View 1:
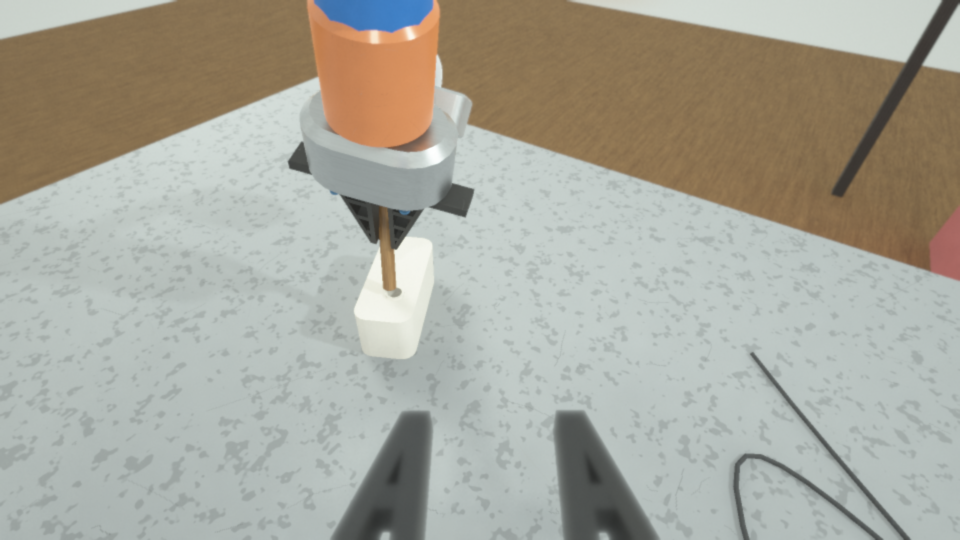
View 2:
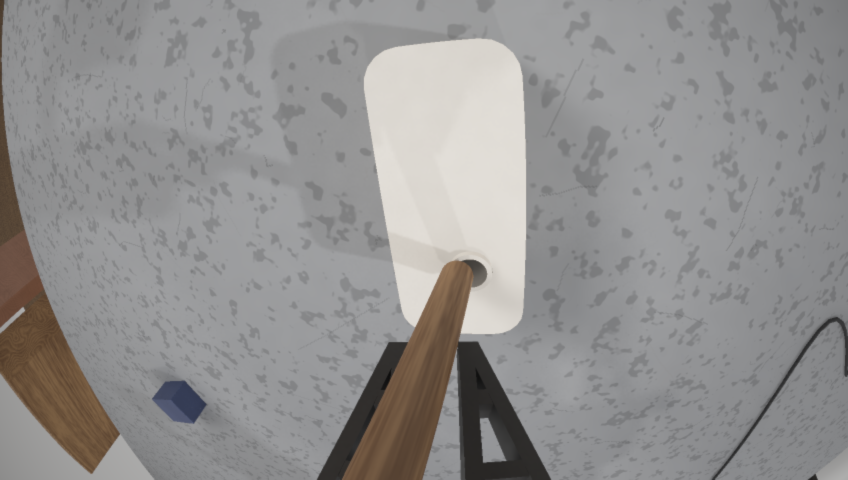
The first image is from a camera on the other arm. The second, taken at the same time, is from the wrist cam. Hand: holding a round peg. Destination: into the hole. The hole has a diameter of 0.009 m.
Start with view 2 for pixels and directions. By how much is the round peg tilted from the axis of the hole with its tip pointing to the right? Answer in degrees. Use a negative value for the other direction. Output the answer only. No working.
+3

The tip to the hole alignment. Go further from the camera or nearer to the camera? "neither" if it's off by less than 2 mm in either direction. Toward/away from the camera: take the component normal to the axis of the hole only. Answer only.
neither

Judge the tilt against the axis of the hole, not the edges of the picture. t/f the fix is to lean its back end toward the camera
false

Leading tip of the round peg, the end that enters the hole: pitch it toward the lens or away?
Toward the lens
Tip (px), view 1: [389, 287]
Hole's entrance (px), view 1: [394, 292]
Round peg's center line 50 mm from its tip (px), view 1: [384, 212]
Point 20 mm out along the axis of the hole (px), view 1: [391, 267]
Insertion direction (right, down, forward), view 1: [-0.03, 0.75, 0.67]
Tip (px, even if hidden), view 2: [457, 275]
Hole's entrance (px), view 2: [470, 273]
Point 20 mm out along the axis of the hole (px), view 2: [463, 324]
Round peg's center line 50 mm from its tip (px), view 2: [410, 408]
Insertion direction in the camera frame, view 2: [0.17, -0.48, 0.86]
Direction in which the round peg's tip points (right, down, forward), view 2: [0.21, -0.28, 0.94]
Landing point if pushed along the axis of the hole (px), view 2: [458, 270]
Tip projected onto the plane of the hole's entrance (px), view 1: [390, 290]

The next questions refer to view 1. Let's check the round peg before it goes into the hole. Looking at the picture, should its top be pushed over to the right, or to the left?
Left
